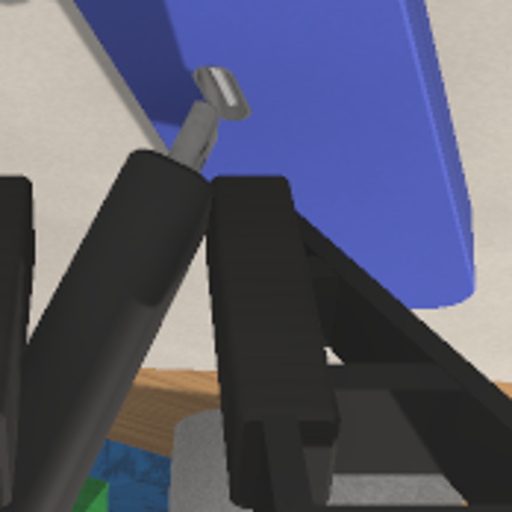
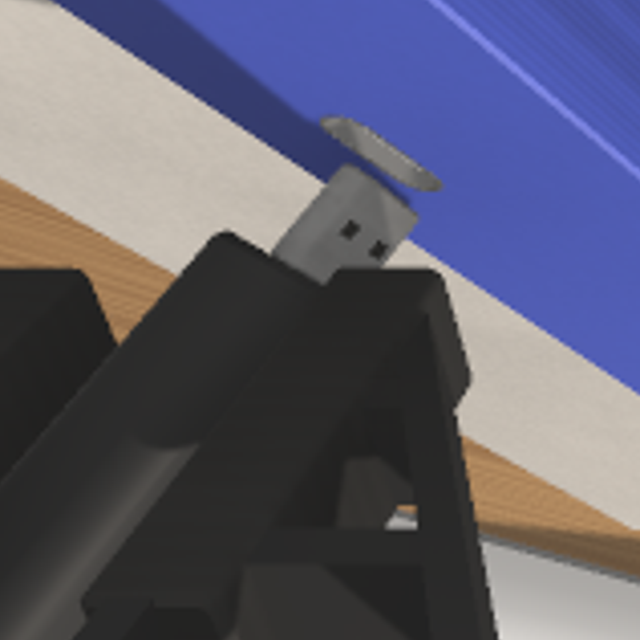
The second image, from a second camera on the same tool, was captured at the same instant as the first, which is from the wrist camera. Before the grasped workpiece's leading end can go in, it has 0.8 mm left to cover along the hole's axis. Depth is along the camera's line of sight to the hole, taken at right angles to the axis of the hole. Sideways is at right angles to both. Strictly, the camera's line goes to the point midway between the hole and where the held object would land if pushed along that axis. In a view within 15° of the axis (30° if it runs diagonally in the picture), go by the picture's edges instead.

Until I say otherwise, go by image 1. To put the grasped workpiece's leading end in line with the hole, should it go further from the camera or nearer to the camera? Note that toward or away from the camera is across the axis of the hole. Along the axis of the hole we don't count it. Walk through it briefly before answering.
Image 1: leading end at (207, 119), hole at (222, 94)
Image 2: leading end at (384, 190), hole at (383, 154)
Let g be the gap along the axis, d the offset away from image 1's camera, and s the offset to the right in image 1
s ≈ -1.2 mm
In image 1 it looks 2.5 mm out along the axis: 0.86 g + 0.51 d = 2.5
In image 2 it looks 1.1 mm across the axis (right is positive): 0.58 d + 0.82 s = 1.1
Solving: g = 0.8 mm, d = 3.6 mm
So: Nearer
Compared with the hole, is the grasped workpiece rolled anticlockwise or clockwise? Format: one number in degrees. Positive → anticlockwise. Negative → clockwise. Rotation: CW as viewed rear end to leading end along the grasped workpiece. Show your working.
Across its leading end, its midline runs from (194, 113) to (219, 125)
Matched to the hole, that would run from (195, 116) to (218, 123)
So it's rolled about 20° clockwise
So: -20
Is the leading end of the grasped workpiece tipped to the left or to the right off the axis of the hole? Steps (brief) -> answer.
Leading end at (207, 119)
30 mm back along its center line: (47, 430)
If it were straight, that would be at (168, 464)
The difference has a component of 126.5 px to the left
At about 12.8 px/mm, that's 126.5 / 12.8 = 9.9 mm
Its rear end leans asin(9.9 / 30) = 19° that way, so its leading end points to the right
So: Right
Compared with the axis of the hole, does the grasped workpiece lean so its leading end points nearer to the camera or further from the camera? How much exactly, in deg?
6° nearer
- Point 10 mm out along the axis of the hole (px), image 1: (212, 196)
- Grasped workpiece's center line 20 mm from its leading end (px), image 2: (161, 464)
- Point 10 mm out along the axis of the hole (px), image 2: (310, 296)
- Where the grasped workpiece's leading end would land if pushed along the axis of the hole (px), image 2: (390, 179)
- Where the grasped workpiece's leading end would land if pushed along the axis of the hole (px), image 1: (207, 111)
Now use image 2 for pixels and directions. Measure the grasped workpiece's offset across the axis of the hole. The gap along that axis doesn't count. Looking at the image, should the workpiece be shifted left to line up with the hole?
Yes
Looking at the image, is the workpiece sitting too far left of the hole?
No
